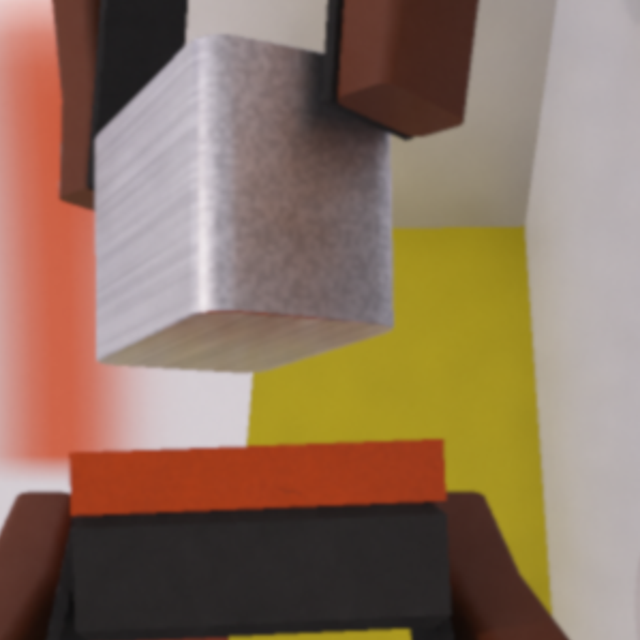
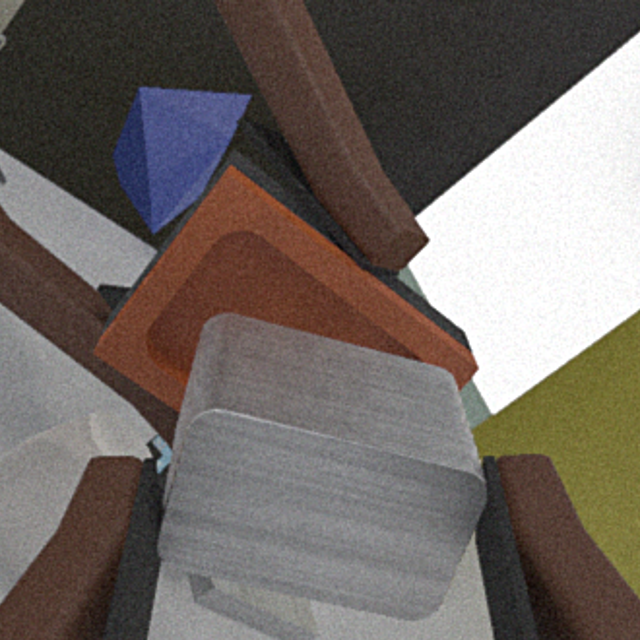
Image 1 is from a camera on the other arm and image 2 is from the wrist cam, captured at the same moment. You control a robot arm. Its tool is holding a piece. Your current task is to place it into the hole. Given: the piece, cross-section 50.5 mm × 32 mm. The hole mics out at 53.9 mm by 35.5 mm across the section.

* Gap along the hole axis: 17.6 mm
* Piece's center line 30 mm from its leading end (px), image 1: [232, 160]
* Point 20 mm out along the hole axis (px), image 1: [239, 325]

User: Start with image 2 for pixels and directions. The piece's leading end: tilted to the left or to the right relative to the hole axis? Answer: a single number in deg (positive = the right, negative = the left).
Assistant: 0
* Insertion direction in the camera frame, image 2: [-0.01, -0.47, 0.88]

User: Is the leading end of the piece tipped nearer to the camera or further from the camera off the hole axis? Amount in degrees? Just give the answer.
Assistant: Nearer, 3°

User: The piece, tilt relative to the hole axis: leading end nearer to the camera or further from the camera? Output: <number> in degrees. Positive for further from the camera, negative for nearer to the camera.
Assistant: -3
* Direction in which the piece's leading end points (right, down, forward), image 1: [0.01, 1.00, -0.06]

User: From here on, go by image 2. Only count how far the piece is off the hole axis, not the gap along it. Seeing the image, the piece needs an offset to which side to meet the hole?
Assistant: The left

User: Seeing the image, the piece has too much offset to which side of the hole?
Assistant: The right
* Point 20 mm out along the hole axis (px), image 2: [287, 401]

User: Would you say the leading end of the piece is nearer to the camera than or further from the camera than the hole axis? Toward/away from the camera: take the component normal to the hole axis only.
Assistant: Further
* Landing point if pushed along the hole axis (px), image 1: [238, 458]
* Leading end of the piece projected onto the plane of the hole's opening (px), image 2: [313, 376]

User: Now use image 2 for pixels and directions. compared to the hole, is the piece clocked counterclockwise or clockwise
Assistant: counterclockwise
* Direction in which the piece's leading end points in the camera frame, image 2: [-0.02, -0.51, 0.86]
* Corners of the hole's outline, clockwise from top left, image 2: [234, 216], [441, 373], [334, 489], [132, 349]
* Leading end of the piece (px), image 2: [314, 412]
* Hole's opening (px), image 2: [287, 361]
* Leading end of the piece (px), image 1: [234, 347]

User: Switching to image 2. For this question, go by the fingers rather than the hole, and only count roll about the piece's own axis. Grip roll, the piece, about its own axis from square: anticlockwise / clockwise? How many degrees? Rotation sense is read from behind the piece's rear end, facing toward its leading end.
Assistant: Clockwise, 17°
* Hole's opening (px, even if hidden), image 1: [244, 456]

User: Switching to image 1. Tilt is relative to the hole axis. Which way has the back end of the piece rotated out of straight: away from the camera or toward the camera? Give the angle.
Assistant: Away from the camera, 2°

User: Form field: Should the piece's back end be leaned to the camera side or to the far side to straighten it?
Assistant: The back end should be leaned 2° to the camera side.
